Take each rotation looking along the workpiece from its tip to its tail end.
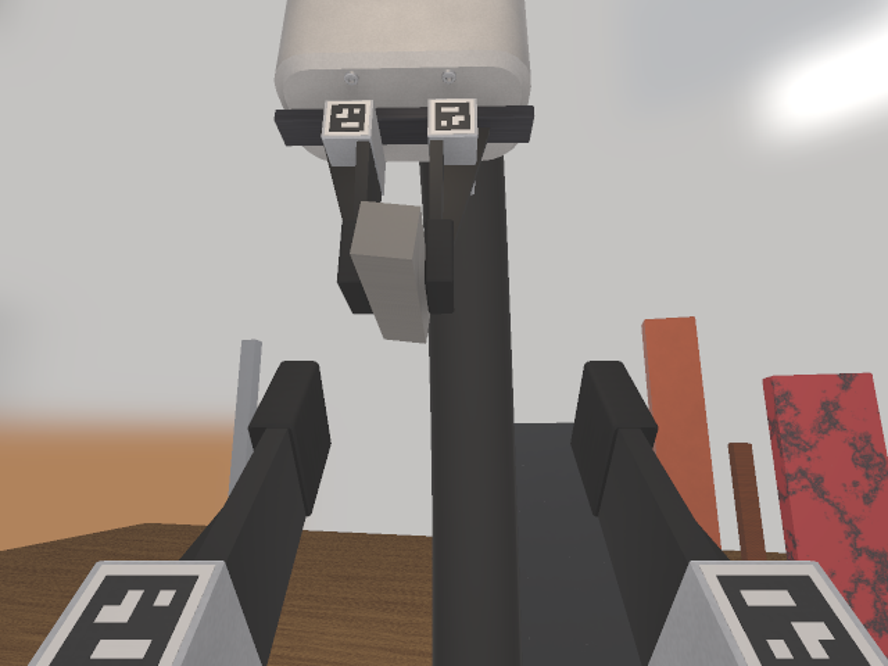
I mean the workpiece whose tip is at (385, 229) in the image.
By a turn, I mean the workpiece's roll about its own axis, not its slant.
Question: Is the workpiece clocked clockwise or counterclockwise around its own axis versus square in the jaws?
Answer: Clockwise

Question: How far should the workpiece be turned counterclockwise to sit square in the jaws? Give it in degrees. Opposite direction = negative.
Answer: 7

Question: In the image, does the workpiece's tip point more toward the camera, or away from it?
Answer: Toward
